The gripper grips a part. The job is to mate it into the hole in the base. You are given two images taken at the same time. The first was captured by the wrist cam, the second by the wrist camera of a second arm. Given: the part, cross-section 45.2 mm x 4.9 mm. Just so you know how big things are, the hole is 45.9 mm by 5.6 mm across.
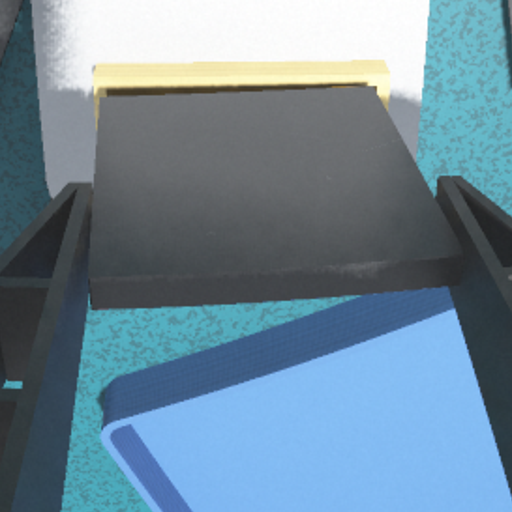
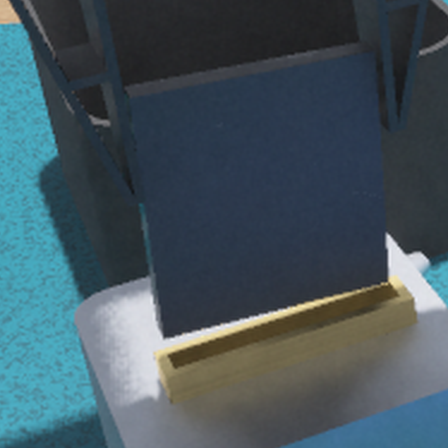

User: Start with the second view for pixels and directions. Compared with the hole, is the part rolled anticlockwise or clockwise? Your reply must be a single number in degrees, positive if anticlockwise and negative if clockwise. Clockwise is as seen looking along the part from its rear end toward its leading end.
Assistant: 0
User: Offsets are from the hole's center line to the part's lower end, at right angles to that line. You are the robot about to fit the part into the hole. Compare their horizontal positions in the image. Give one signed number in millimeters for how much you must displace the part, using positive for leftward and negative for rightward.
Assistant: -1.2 mm
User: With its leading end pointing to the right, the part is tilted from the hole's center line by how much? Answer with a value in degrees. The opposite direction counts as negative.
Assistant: -4
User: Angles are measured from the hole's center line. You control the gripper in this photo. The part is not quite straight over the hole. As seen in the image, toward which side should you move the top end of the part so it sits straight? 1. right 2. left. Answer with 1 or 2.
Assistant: 2
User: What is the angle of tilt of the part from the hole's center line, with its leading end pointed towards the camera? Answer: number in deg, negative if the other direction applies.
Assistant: 1
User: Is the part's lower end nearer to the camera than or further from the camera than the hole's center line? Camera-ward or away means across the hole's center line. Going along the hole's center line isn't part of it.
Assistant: further
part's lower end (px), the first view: (238, 105)
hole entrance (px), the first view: (242, 102)
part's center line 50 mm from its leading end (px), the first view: (280, 284)
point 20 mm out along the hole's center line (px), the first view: (247, 159)
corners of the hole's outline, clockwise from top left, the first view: (106, 88), (377, 85), (375, 115), (107, 118)
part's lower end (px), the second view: (276, 304)
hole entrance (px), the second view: (286, 324)
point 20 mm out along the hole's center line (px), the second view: (270, 237)
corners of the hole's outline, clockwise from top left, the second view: (166, 354), (390, 282), (400, 295), (174, 369)
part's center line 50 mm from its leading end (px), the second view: (252, 69)
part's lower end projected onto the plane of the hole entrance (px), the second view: (279, 321)
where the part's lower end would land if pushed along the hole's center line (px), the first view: (237, 94)
